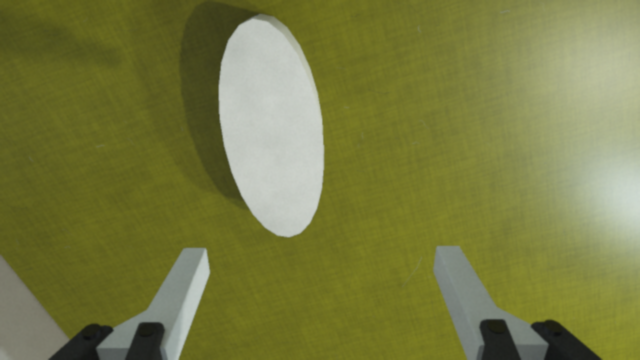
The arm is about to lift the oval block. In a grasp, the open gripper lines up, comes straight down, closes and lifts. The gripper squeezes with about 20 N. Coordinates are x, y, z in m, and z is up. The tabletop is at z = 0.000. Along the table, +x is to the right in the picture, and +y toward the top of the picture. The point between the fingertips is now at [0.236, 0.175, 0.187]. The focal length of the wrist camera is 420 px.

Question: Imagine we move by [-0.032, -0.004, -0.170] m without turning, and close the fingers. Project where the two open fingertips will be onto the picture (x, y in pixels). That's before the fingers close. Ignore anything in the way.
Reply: [219, 122] and [332, 121]

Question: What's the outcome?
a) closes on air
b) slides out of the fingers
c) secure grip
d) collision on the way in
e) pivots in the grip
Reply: c
